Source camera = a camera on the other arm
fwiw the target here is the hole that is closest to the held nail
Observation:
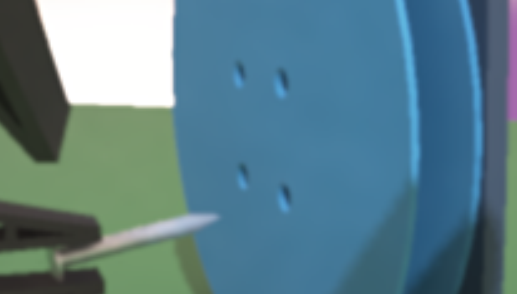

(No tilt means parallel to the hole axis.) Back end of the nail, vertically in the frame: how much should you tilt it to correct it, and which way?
6°, up
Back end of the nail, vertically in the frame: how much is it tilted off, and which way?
6°, down
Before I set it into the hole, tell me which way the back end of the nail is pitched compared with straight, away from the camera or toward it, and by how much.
Toward the camera by 5°
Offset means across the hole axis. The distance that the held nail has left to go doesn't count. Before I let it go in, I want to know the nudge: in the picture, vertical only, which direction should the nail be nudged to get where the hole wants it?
Up
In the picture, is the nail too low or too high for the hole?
It's too low in the picture.
